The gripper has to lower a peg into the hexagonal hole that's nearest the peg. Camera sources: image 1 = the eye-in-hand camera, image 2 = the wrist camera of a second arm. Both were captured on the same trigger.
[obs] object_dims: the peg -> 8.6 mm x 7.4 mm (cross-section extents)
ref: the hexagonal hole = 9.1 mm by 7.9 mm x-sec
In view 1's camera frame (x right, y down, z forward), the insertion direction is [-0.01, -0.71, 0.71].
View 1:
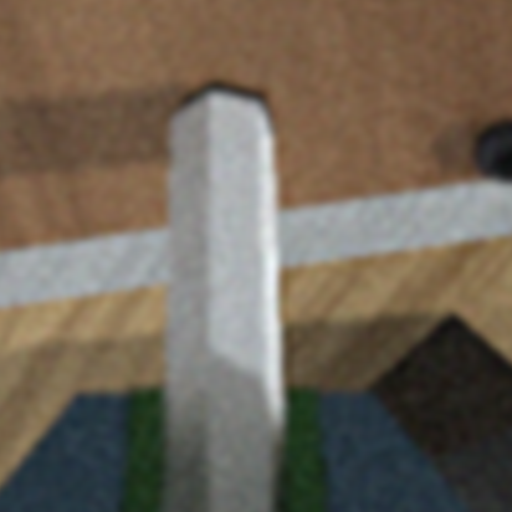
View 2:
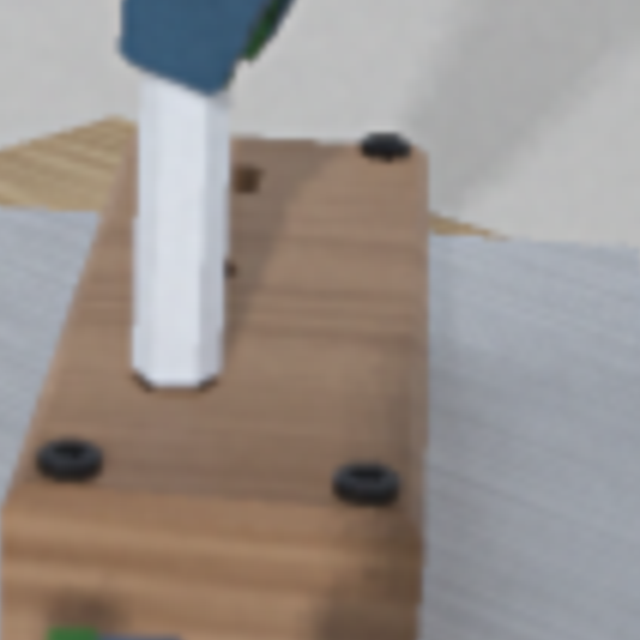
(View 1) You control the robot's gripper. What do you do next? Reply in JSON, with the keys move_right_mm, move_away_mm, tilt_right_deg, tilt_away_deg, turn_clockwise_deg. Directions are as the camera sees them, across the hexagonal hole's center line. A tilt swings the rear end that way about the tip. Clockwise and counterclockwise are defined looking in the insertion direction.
{"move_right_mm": 0.1, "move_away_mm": 0.1, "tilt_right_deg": 0, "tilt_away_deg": -1, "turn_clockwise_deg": 1}
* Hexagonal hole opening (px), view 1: (222, 121)
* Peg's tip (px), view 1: (221, 129)
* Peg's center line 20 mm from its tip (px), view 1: (222, 315)
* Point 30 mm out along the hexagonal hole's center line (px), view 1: (226, 410)
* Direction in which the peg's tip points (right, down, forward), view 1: [-0.01, -0.72, 0.70]
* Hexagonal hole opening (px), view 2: (174, 379)
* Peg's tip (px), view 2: (176, 368)
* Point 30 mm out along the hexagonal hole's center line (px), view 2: (187, 88)
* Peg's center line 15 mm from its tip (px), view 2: (181, 225)
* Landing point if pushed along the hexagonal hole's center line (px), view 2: (176, 379)
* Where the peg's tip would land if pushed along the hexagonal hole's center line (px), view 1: (221, 119)
